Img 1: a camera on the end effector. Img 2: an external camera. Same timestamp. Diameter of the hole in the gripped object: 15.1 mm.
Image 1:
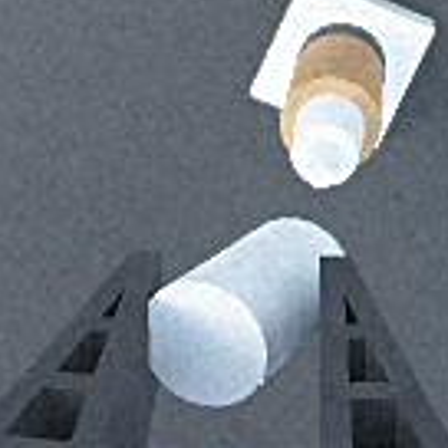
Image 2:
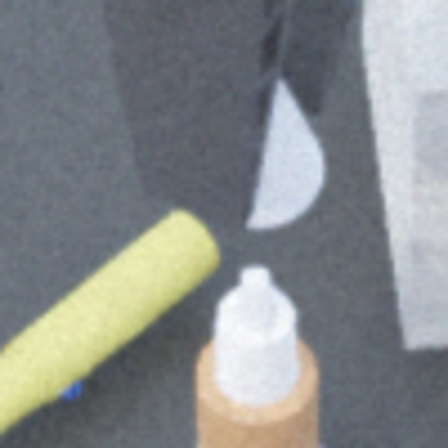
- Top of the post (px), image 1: (320, 177)
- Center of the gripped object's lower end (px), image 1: (295, 272)
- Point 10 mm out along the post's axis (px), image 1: (316, 199)
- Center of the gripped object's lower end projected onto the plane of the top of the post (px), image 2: (268, 292)
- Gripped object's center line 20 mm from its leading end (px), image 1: (244, 312)
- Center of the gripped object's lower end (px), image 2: (267, 175)
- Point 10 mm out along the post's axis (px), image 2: (254, 241)

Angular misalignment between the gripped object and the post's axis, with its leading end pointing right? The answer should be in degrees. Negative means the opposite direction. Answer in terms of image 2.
+15

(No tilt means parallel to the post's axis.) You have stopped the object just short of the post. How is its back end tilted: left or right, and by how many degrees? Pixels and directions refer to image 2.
Left, 15°

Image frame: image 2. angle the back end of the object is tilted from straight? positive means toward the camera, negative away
+11°

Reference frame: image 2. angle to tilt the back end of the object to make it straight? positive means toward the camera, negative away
-11°

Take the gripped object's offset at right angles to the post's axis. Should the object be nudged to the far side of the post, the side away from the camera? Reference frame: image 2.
Yes

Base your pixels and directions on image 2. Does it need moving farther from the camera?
Yes.
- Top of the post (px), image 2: (255, 277)

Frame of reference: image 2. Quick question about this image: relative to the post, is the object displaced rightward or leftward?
It's displaced rightward.
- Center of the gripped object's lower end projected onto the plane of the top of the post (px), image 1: (310, 193)
